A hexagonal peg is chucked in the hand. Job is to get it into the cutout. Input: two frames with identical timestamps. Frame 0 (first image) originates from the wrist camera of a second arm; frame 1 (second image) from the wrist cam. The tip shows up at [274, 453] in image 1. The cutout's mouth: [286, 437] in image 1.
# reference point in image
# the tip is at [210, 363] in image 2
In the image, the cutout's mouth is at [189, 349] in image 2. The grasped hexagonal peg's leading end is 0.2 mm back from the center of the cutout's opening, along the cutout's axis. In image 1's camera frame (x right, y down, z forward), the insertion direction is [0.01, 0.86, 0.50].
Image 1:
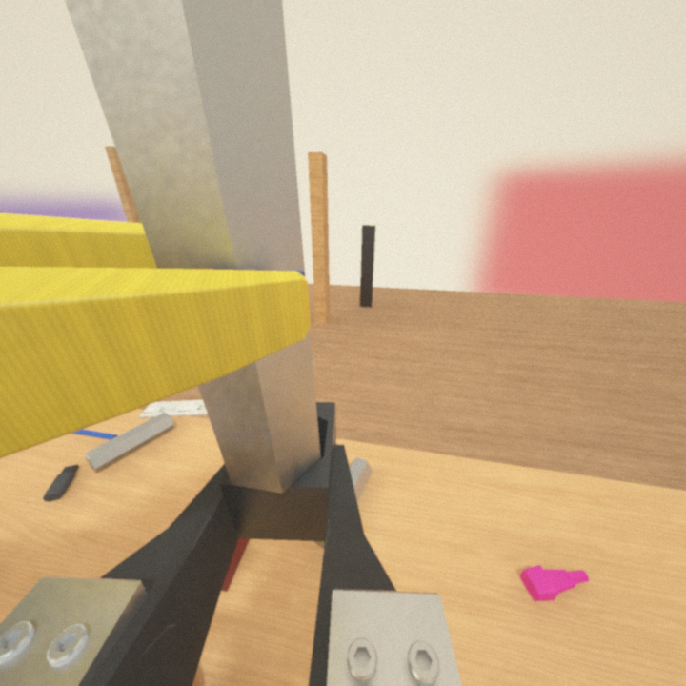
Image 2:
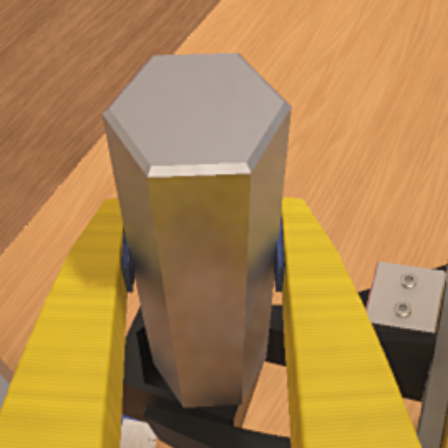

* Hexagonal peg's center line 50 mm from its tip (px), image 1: [236, 265]
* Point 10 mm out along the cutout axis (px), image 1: [282, 410]
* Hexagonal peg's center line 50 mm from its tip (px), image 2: [203, 247]
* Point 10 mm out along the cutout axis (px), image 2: [186, 330]
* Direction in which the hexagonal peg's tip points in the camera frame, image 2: [-0.04, 0.73, 0.68]
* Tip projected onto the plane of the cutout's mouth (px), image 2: [210, 363]
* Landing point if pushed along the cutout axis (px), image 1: [275, 453]

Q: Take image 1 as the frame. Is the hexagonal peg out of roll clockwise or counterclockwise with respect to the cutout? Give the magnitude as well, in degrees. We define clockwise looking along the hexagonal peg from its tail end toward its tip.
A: Counterclockwise, 21.8°

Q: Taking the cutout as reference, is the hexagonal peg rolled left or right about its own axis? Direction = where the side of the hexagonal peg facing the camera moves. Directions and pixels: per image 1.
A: Right

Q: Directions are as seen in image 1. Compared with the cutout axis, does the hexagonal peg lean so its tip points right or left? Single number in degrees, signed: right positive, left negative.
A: 0.4

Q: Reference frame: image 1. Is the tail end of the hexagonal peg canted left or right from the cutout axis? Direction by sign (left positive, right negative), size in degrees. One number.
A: 0.4

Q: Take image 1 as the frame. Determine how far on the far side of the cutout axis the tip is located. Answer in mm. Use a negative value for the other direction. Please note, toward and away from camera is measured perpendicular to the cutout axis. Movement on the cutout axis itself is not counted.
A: -4.7

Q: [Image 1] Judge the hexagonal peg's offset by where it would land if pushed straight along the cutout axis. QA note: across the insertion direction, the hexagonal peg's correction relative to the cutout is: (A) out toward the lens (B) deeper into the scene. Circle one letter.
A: B
